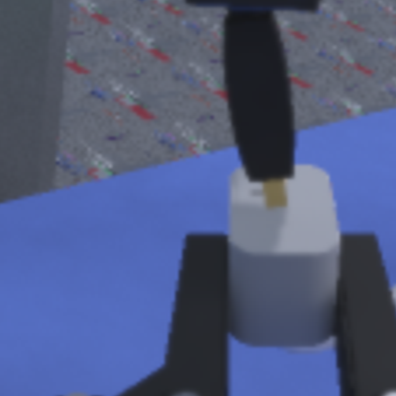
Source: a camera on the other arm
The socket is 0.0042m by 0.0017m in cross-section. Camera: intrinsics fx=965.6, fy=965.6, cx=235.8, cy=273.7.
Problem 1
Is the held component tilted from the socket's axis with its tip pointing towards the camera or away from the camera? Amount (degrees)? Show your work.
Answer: If it were straight, the held component would be seen about 61° from end-on
It's seen about 61° from end-on
Its back end leans 61 - 61 = 0°
Answer: 0°

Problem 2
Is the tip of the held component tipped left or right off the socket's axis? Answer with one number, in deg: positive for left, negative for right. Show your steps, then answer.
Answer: Tip at [277, 205]
30 mm back along its center line: [250, 31]
If it were straight, that would be at [281, 28]
The difference has a component of 31.6 px left
At about 6.73 px/mm, that's 31.6 / 6.73 = 4.7 mm
Its back end leans asin(4.7 / 30) = 9° that way, so its tip points right
Answer: -9

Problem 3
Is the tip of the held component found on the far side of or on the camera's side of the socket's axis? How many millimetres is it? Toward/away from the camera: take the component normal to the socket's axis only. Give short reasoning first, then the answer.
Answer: Tip at [277, 205], socket at [263, 192]
Gap along the axis ≈ 0.4 mm
Pushed straight in, it lands at [277, 208]
Its miss has a component of 15.0 px towards the camera
Scale that way ≈ 2.84 px/mm
Offset = 15.0 / 2.84 = 5.3 mm
Answer: 5.3 mm to the camera's side
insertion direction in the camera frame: [0.00, 0.84, 0.54]
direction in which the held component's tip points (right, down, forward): [0.16, 0.82, 0.54]
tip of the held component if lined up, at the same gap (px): [263, 190]
